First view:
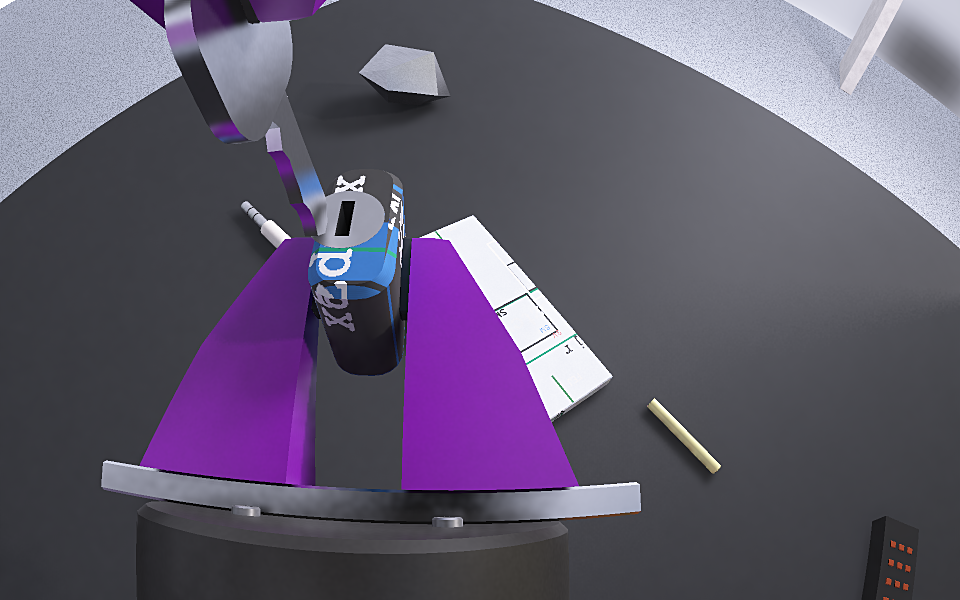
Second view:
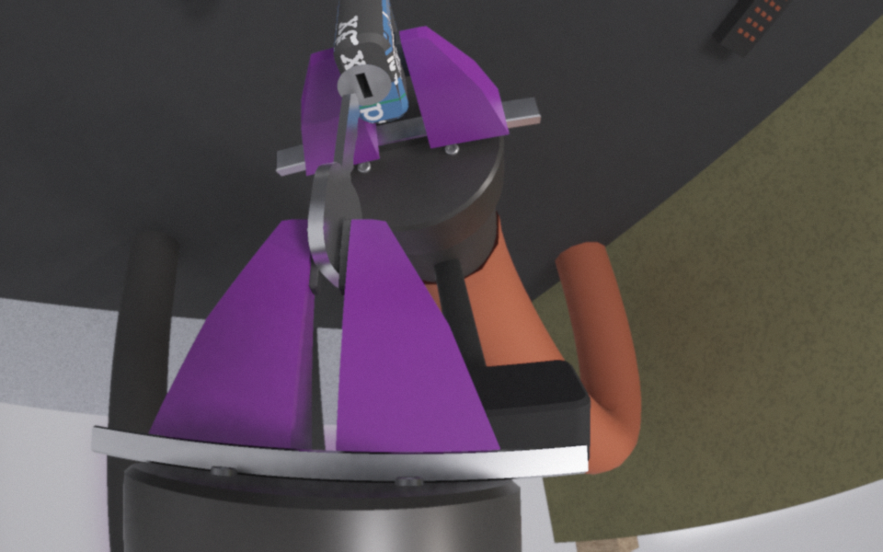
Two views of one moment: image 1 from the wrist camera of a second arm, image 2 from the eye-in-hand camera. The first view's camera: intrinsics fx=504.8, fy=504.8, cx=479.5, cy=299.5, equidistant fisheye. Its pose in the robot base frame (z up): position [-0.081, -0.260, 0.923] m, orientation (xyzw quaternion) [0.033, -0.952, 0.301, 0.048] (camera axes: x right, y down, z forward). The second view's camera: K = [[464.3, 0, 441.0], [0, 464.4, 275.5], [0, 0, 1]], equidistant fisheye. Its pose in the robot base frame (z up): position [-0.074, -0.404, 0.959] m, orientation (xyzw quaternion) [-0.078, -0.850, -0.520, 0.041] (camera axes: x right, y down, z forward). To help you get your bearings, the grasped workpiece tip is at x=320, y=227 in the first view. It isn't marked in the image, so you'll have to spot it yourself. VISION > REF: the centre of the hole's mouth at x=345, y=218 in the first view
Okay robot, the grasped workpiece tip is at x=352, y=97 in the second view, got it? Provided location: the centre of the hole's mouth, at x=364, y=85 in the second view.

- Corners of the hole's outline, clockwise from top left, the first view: x=341, y=201, x=355, y=201, x=348, y=236, x=334, y=236
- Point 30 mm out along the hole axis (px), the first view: x=323, y=76
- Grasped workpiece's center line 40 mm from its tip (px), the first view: x=242, y=38
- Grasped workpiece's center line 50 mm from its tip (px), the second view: x=335, y=260
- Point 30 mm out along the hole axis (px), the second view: x=365, y=165
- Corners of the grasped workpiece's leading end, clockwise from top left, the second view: x=347, y=94, x=355, y=93, x=357, y=99, x=349, y=101
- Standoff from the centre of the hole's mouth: 0.4 mm
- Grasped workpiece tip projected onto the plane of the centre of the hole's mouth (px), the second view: x=352, y=96
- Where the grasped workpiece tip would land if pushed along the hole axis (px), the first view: x=320, y=229

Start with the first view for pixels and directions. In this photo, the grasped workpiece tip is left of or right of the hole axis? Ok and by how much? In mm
Left, 4.9 mm

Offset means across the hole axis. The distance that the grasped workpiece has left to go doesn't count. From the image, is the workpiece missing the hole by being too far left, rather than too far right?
Yes

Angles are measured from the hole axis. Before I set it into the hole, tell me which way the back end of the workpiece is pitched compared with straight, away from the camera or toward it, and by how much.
Toward the camera by 2°

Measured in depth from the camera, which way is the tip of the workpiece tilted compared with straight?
Away from the camera

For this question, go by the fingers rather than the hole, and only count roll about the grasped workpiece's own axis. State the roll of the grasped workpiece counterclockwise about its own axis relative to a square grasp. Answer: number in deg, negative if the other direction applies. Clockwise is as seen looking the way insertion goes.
13

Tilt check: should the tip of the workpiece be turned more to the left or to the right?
left

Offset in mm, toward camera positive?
1.4 mm

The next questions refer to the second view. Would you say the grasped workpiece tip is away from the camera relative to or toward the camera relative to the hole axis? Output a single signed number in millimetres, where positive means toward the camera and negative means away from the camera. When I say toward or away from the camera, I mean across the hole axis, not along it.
-3.9

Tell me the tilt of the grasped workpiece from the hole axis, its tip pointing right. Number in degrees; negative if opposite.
5

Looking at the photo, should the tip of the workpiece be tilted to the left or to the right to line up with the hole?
To the left.
